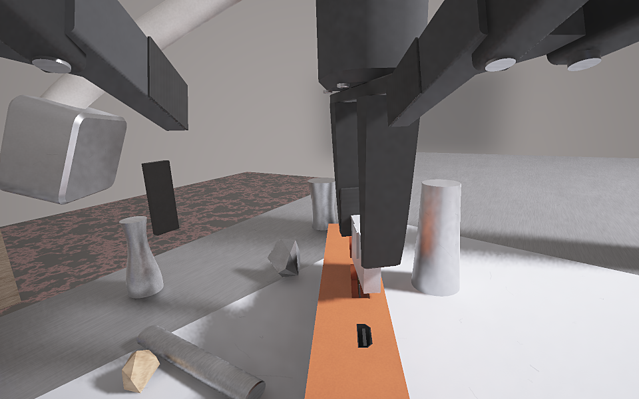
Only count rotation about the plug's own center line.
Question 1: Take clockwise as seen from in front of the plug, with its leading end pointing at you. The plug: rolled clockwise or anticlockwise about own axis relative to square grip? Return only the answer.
Anticlockwise

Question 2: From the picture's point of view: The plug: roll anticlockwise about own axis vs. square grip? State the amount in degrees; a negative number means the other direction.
-6.2

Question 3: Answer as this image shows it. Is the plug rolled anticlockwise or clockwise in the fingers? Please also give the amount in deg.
Clockwise, 6.2°

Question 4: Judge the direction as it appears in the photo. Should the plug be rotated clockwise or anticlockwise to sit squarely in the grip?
Anticlockwise
